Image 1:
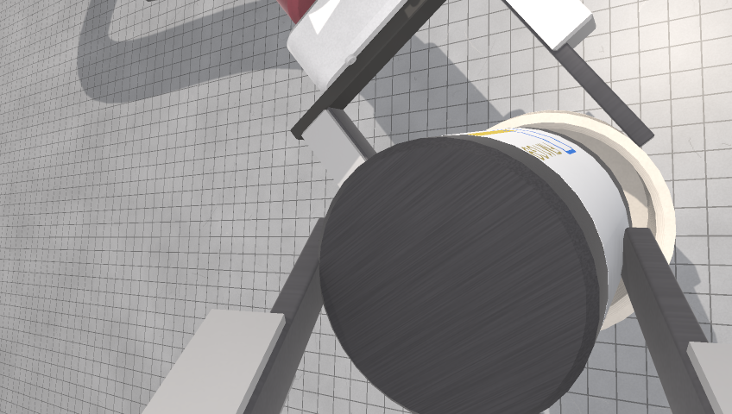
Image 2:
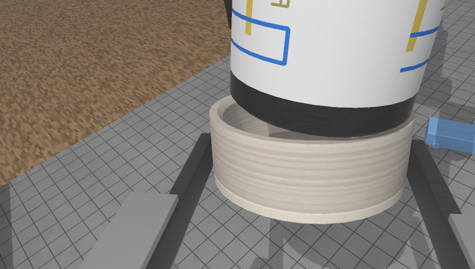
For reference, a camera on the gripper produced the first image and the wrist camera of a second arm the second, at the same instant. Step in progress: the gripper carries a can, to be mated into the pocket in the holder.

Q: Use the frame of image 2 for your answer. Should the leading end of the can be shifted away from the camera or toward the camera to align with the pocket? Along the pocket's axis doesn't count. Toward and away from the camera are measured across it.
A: away
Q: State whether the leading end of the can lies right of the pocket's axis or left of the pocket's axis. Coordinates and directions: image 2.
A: right
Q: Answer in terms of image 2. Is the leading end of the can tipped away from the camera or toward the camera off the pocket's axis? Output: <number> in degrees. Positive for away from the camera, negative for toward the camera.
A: 7.7
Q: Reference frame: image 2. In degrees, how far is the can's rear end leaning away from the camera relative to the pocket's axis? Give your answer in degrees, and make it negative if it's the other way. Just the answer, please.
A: -7.7
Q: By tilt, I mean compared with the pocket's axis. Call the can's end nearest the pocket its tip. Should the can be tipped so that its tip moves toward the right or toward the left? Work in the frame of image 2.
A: Its tip should move toward the right.
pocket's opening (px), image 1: (543, 229)
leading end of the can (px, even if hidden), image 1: (522, 226)
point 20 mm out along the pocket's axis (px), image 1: (540, 245)
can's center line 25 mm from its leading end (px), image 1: (499, 243)
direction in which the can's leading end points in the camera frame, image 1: [0.51, -0.16, 0.85]
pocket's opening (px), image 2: (306, 106)
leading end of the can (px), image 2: (316, 96)
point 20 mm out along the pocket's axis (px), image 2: (308, 54)
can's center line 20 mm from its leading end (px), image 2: (325, 41)
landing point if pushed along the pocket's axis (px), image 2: (315, 111)
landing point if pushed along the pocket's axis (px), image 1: (524, 222)
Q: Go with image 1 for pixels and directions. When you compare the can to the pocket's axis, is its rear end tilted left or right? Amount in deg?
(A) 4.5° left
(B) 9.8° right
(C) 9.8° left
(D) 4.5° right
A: C
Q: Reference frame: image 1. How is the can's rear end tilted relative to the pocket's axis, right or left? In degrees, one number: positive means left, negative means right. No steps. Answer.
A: 9.8
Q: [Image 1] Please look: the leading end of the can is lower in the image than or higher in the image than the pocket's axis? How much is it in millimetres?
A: 1.8 mm higher
